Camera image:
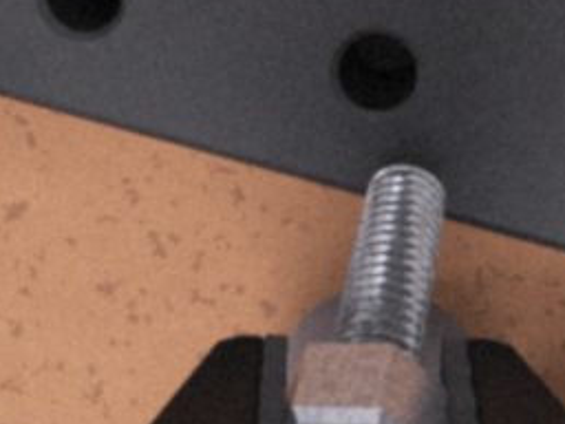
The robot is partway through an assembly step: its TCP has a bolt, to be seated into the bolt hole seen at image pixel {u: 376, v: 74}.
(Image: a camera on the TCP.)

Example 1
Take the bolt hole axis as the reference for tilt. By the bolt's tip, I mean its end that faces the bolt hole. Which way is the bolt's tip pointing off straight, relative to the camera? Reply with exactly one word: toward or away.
toward
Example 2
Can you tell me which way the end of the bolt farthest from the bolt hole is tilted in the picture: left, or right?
Left
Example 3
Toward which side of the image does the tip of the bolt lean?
Right
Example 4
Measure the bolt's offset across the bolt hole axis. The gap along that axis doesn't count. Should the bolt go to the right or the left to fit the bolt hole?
It should go to the left.
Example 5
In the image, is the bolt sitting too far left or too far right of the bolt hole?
Right
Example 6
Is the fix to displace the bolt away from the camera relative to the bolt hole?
No
